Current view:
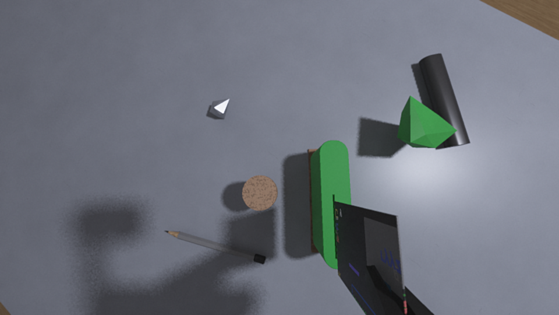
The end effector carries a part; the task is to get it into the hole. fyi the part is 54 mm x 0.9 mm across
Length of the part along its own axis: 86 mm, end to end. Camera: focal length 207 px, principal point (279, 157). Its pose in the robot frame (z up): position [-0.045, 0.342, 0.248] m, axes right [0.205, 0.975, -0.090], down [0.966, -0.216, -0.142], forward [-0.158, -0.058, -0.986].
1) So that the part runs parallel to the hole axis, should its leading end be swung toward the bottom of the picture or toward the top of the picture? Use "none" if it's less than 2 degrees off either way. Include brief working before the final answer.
Leading end at (336, 236)
50 mm back along its center line: (363, 259)
If it were straight, that would be at (363, 259)
The difference has a component of 0.0 px toward the top of the picture
At about 2.0 px/mm, that's 0.0 / 2.0 = 0.0 mm
Its back end leans asin(0.0 / 50) = 0° that way
Answer: none

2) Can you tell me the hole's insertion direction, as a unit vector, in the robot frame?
[-0.02, -0.10, -1.00]

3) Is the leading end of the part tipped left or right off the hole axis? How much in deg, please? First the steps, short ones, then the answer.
Leading end at (336, 236)
50 mm back along its center line: (363, 259)
If it were straight, that would be at (363, 259)
The difference has a component of 0.0 px right
At about 1.87 px/mm, that's 0.0 / 1.87 = 0.0 mm
Its back end leans asin(0.0 / 50) = 0° that way
Answer: 0 degrees

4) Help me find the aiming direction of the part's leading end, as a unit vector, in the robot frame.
[-0.02, -0.10, -1.00]

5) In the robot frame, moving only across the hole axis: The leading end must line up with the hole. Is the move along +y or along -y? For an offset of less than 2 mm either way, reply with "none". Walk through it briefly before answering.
Move right ≈ 5.1 mm, along [0.20, 0.97, -0.10]
Move toward the bottom of the picture ≈ -4.0 mm, along [0.98, -0.21, 0.00]
y: 5.1 × 0.97 + -4.0 × -0.21 = 5.8 mm
Answer: +y

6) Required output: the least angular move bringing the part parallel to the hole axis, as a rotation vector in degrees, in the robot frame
[0, 0, 0]

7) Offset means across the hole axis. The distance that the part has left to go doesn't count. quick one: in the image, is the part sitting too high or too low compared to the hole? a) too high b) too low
b

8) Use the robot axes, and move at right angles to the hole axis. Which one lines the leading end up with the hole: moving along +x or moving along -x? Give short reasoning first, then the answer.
Move right ≈ 5.1 mm, along [0.20, 0.97, -0.10]
Move toward the bottom of the picture ≈ -4.0 mm, along [0.98, -0.21, 0.00]
x: 5.1 × 0.2 + -4.0 × 0.98 = -2.9 mm
Answer: -x

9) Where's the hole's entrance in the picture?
(334, 226)

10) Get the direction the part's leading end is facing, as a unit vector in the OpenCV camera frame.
[-0.01, 0.14, 0.99]

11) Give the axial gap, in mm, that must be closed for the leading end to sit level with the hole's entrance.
Unclear from this far: probably 8 to 28 mm. A closer look would help.

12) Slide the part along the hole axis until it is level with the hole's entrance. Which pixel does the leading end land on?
(329, 230)

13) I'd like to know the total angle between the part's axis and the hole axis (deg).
0 degrees
